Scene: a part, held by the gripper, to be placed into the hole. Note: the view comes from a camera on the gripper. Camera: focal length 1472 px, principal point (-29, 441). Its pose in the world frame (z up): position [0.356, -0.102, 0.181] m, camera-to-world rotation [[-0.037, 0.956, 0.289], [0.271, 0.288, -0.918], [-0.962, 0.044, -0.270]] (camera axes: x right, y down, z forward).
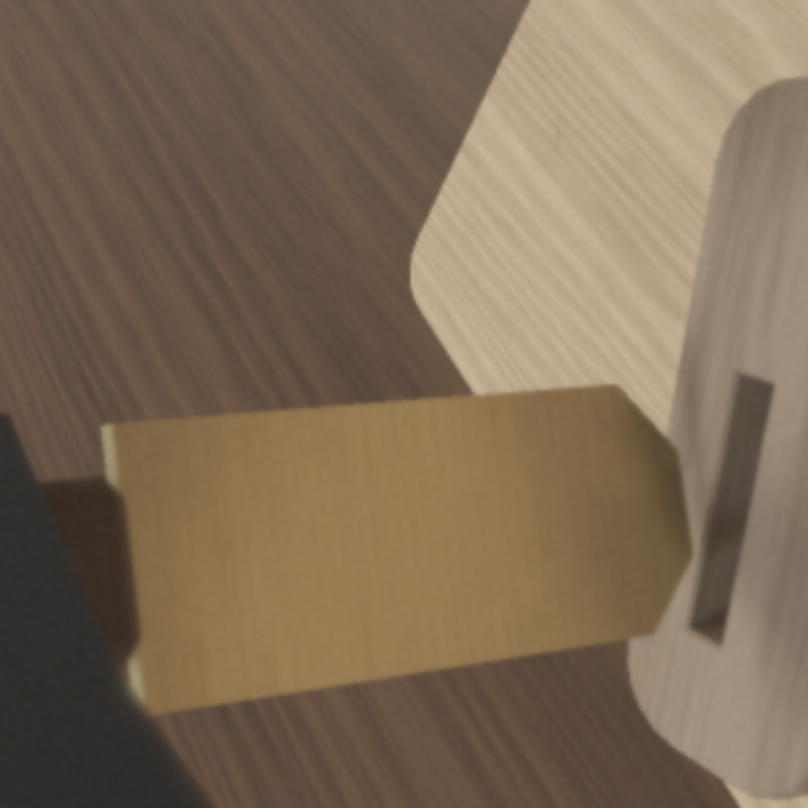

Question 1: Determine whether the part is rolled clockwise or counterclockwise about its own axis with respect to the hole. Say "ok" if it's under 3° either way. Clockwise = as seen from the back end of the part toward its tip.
counterclockwise
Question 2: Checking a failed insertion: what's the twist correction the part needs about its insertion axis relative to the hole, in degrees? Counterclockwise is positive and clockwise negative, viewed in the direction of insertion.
-23°
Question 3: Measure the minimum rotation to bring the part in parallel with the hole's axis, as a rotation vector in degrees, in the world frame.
[5, 0, 0]
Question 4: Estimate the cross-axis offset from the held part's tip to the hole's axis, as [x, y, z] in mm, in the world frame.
[0.0, 3.4, 0.0]
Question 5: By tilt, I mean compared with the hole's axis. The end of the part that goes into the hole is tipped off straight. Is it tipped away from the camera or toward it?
away
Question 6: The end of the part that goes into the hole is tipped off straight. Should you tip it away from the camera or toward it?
toward
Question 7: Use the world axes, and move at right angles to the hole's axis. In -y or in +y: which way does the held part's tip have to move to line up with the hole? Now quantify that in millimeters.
+y, 3 mm
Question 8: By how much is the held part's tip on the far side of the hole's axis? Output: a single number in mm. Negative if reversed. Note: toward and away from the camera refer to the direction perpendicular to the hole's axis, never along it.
3
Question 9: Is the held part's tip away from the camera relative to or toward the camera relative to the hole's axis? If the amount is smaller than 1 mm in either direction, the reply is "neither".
away
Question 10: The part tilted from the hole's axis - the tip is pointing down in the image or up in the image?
up
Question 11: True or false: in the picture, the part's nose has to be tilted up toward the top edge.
False
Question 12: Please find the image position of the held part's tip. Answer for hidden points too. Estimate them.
(681, 502)
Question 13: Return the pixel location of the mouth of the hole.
(727, 511)
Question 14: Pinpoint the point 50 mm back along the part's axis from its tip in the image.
(305, 547)
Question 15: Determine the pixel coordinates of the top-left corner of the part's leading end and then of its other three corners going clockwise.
(670, 451), (678, 450), (693, 554), (685, 555)
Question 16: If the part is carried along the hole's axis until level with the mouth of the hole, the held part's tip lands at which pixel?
(705, 501)
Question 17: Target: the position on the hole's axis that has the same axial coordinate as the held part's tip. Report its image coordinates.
(703, 512)
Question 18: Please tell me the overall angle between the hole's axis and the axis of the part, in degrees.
5°
